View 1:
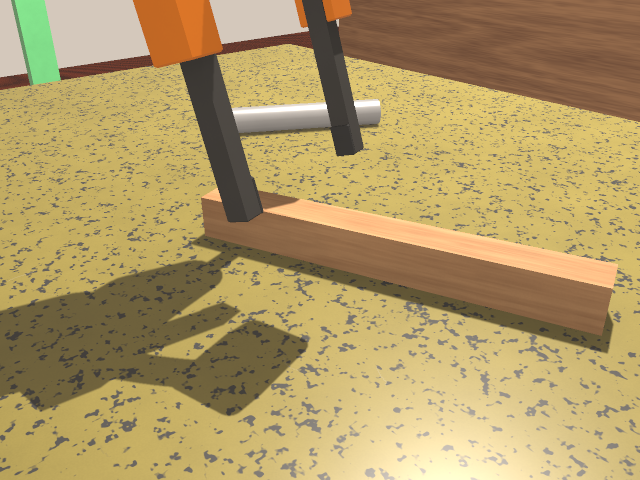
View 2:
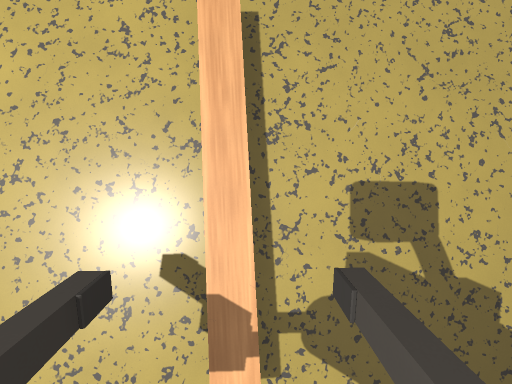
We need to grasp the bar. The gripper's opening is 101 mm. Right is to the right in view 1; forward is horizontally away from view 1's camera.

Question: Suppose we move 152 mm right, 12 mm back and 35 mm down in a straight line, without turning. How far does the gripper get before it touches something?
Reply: About 93 mm
